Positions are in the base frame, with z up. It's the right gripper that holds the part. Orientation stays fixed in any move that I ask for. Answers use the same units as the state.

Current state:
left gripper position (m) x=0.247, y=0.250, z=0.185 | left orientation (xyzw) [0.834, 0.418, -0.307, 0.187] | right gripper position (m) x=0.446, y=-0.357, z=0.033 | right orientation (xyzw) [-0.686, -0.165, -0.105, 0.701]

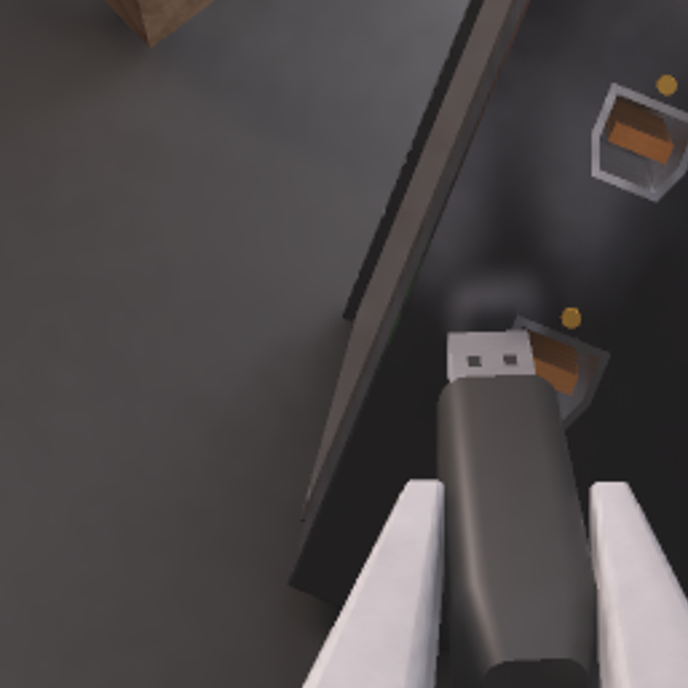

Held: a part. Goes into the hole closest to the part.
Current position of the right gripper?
x=0.446, y=-0.357, z=0.033
